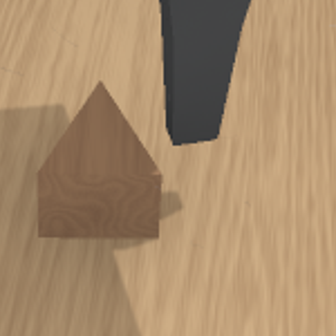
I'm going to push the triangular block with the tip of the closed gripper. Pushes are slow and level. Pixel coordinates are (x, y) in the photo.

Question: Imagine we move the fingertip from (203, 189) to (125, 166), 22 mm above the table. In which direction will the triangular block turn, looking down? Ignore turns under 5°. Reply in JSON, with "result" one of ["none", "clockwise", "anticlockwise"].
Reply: {"result": "clockwise"}
